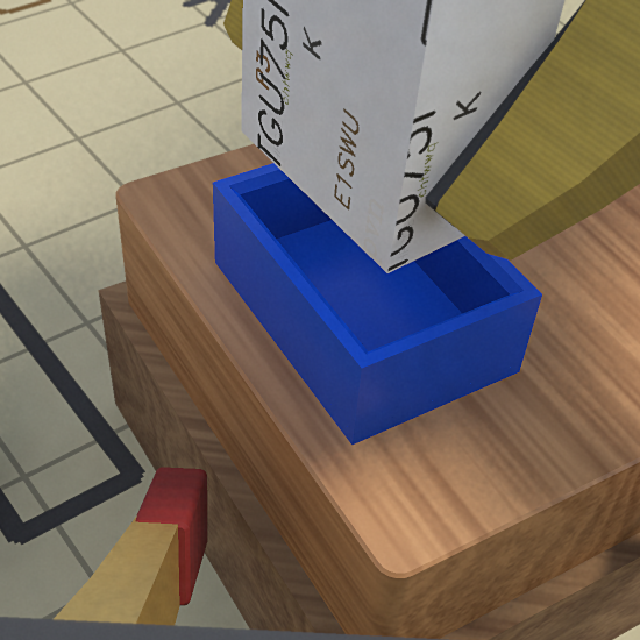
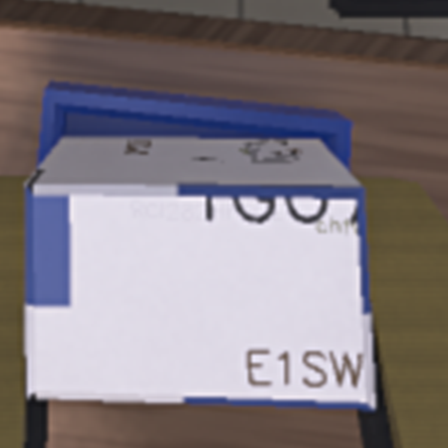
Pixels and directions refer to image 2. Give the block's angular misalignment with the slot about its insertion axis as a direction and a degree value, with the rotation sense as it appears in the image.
anticlockwise 6 deg
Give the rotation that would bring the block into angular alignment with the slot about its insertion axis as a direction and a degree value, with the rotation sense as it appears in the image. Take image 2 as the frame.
clockwise 6 deg
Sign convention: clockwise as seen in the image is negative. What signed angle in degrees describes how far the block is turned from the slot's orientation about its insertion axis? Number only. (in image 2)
6
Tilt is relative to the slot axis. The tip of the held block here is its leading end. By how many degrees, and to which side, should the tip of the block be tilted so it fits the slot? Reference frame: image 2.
2° to the left
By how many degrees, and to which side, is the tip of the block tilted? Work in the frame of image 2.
2° to the right
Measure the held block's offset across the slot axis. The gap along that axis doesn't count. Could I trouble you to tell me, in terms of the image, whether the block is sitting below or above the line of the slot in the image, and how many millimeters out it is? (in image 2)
Above, 1.4 mm
